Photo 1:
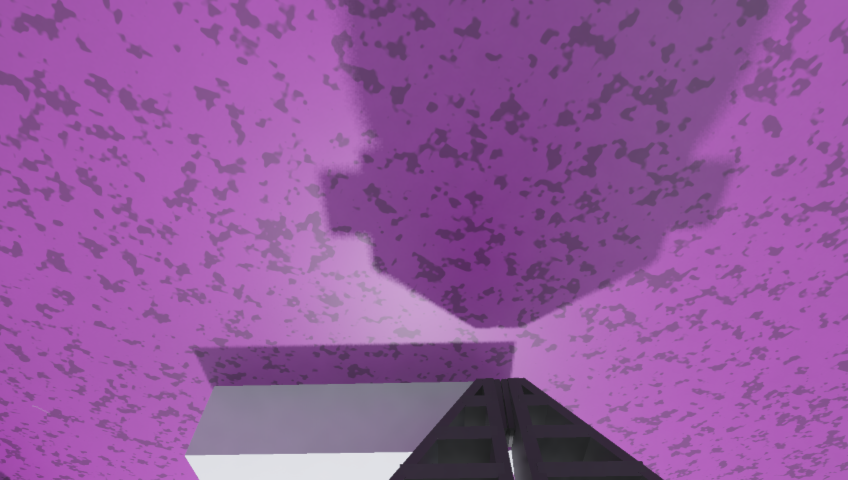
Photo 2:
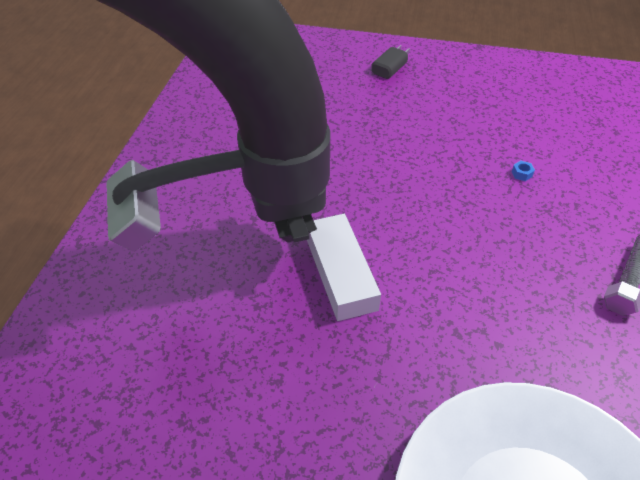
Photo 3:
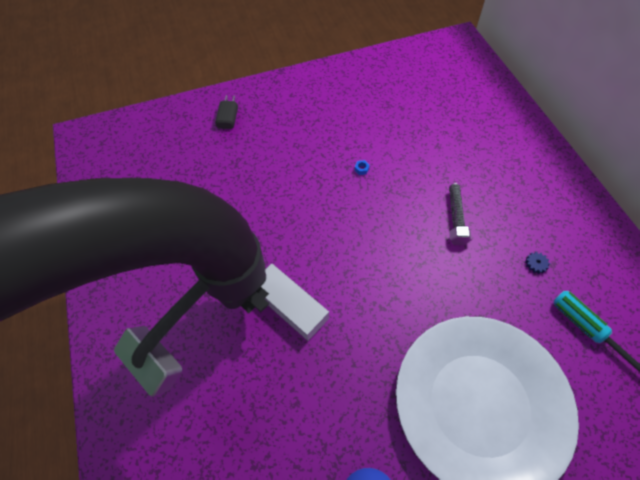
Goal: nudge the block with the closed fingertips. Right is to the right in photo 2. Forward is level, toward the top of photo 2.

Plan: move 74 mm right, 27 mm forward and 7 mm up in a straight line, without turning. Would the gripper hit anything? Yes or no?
Yes
